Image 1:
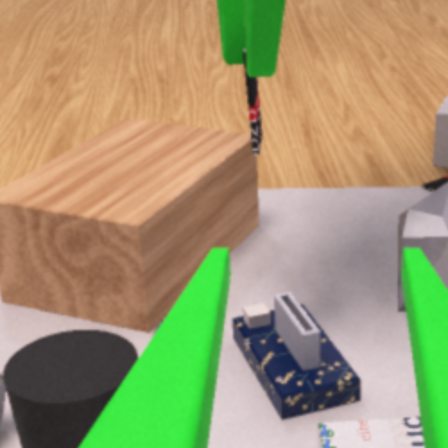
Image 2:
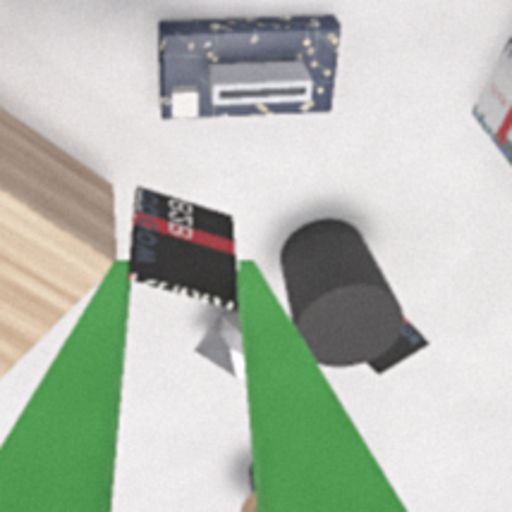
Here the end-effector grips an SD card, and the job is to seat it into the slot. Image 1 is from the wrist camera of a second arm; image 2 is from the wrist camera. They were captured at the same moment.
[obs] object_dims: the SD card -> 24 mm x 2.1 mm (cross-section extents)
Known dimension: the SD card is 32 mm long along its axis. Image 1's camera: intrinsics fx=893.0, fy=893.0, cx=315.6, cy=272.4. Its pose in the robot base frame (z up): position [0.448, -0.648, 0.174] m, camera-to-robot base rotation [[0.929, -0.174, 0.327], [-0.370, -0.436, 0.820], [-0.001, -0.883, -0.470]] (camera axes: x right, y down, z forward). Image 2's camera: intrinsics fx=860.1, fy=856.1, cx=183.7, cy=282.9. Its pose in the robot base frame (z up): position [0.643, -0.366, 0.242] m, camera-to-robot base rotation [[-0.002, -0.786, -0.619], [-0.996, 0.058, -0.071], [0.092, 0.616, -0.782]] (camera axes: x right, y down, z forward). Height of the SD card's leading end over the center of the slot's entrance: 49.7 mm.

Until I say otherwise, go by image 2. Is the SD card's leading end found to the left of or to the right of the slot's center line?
left
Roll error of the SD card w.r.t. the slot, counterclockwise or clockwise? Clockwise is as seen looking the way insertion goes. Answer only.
clockwise
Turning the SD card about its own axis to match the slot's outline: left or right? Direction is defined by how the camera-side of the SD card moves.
left
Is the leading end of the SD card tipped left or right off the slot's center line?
right
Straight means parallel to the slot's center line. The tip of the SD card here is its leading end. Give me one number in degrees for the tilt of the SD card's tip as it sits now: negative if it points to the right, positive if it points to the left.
-6°
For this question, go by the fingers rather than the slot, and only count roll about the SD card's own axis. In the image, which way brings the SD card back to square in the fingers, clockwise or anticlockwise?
anticlockwise
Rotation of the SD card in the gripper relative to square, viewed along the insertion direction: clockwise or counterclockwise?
Clockwise
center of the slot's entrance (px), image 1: [296, 312]
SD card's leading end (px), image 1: [258, 144]
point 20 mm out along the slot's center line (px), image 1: [295, 258]
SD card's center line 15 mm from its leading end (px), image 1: [253, 99]
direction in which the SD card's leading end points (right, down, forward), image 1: [0.07, 0.91, 0.40]
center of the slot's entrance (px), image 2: [262, 93]
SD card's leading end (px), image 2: [184, 203]
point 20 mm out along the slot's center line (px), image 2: [275, 127]
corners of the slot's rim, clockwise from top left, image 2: [219, 90], [306, 87], [305, 95], [218, 99]
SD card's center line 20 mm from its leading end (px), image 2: [184, 256]
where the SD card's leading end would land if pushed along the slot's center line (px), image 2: [167, 106]
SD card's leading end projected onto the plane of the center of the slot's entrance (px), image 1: [262, 278]
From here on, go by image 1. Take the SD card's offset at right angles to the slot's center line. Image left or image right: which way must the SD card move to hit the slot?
Image right
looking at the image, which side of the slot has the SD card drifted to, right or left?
left
